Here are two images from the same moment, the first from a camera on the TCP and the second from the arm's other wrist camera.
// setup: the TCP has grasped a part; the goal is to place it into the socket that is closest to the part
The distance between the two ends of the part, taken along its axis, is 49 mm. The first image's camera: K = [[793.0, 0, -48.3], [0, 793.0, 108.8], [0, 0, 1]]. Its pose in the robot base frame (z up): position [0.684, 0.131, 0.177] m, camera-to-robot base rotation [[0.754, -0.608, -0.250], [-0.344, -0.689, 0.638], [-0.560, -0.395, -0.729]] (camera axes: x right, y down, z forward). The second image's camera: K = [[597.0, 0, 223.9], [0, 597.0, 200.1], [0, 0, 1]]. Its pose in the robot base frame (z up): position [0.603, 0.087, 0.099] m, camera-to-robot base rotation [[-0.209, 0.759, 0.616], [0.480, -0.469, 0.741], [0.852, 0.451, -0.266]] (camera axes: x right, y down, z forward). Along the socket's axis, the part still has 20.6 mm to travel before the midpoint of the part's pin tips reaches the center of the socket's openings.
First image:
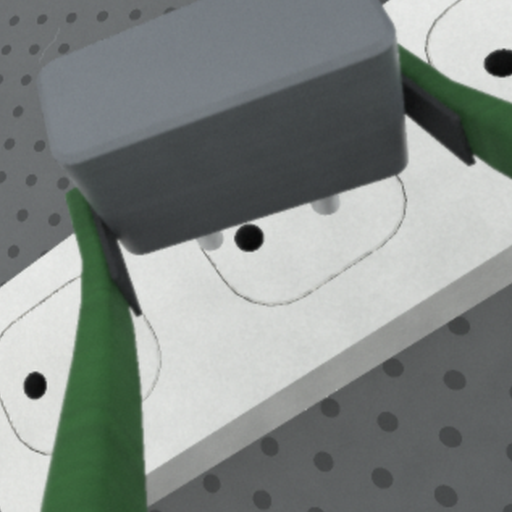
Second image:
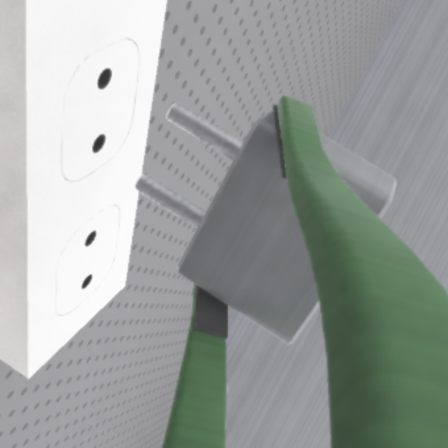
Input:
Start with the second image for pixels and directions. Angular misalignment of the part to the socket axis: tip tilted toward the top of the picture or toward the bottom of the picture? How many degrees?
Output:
up, 5°
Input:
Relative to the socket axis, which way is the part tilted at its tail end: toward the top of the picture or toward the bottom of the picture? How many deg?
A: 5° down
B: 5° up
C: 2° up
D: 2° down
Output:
A
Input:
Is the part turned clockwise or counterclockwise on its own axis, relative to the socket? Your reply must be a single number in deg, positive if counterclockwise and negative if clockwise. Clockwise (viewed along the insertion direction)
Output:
-15
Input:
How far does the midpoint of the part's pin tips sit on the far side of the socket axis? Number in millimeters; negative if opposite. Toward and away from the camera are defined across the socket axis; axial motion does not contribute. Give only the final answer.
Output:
-8.8
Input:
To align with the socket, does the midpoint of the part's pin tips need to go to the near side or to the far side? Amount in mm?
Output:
far side, 8.8 mm
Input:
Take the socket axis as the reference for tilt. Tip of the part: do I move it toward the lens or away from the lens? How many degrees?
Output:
Away from the lens, 8°
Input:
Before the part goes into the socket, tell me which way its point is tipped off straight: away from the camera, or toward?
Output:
Toward
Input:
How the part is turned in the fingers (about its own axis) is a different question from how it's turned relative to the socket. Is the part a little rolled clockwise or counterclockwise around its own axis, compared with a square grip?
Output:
clockwise
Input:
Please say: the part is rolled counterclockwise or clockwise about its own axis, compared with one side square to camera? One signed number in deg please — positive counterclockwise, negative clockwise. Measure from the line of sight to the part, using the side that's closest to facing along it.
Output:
25
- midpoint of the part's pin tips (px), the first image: (267, 222)
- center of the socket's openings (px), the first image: (291, 208)
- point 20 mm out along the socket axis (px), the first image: (262, 173)
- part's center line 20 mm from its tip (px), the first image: (243, 166)
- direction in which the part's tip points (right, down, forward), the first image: [0.46, 0.52, 0.72]
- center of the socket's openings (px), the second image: (101, 112)
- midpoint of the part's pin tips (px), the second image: (154, 146)
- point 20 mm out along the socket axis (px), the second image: (168, 146)
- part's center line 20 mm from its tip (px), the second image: (229, 193)
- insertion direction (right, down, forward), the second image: [-0.85, -0.45, 0.27]
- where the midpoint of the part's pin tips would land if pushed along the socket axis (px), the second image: (82, 108)
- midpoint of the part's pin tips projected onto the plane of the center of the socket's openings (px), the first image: (297, 255)
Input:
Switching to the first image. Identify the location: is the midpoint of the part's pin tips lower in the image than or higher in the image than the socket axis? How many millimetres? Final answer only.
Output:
lower, 8.9 mm
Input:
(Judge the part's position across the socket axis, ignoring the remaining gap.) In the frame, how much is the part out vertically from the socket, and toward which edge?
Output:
8.9 mm, toward the bottom edge
